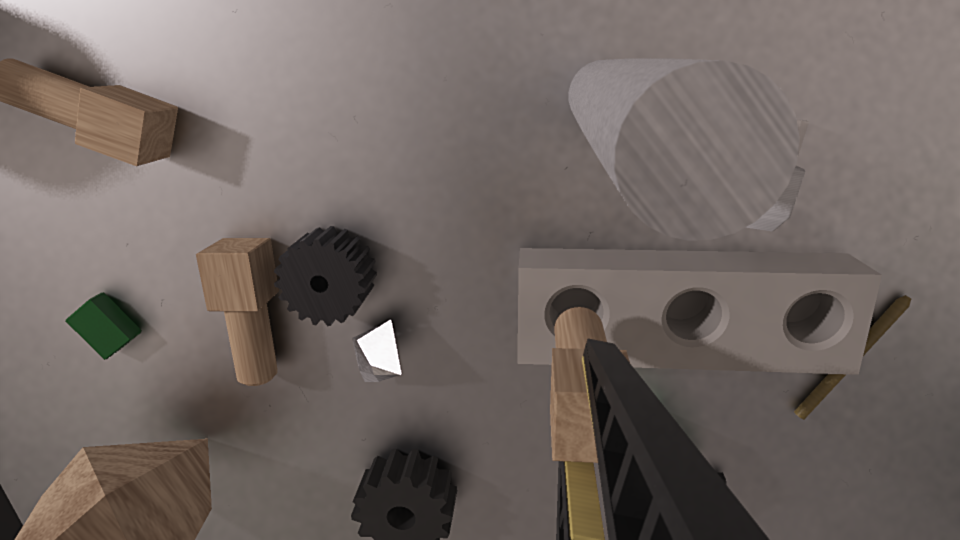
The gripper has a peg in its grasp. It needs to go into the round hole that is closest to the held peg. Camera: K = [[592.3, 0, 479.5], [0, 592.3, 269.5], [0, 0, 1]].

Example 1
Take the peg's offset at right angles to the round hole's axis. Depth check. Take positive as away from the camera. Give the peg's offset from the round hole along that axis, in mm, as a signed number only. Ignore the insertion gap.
-1.3
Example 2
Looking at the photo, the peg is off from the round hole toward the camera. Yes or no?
Yes
